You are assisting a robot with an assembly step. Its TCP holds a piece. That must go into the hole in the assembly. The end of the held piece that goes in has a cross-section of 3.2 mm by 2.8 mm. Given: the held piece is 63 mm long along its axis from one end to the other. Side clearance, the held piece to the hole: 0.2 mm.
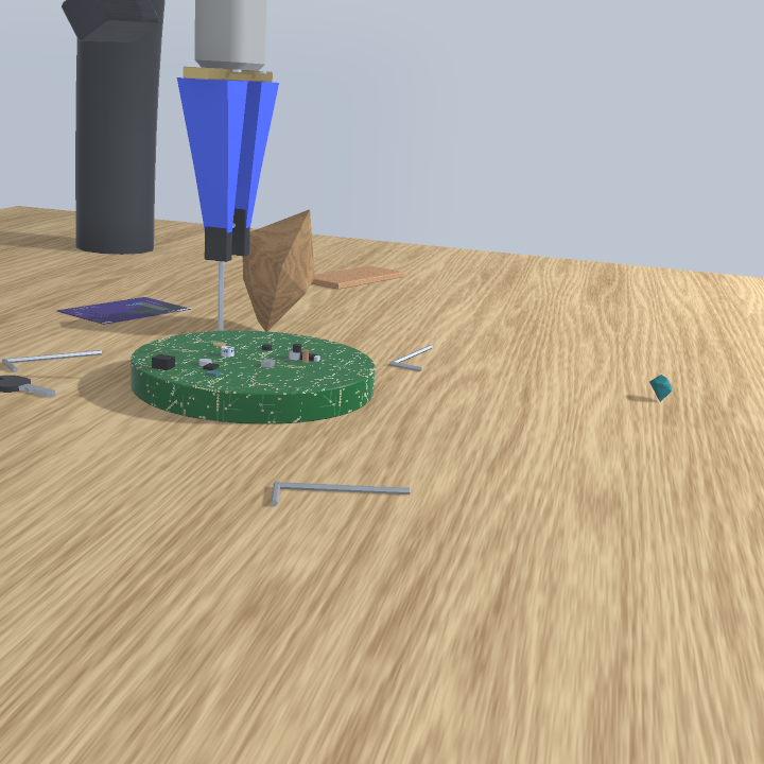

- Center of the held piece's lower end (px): (220, 330)
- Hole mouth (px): (227, 347)
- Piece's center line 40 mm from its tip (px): (221, 264)
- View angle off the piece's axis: 75°
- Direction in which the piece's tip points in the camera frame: [-0.06, 0.95, 0.30]
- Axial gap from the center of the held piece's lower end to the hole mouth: 9.8 mm
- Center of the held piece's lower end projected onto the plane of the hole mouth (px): (220, 346)
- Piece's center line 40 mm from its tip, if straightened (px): (222, 264)
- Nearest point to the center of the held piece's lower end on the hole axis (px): (228, 331)

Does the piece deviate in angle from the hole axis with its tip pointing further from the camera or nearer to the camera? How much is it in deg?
Further, 1°

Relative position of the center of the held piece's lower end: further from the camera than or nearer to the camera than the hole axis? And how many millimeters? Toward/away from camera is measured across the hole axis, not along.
Can't tell exactly from this view: somewhere between 5.0 mm nearer and 6.0 mm further. I'd look again from closer, or from another side.

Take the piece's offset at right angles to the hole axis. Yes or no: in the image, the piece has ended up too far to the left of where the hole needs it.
Yes

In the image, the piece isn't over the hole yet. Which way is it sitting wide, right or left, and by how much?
Left, 4.5 mm

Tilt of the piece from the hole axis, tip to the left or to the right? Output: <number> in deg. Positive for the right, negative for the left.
1
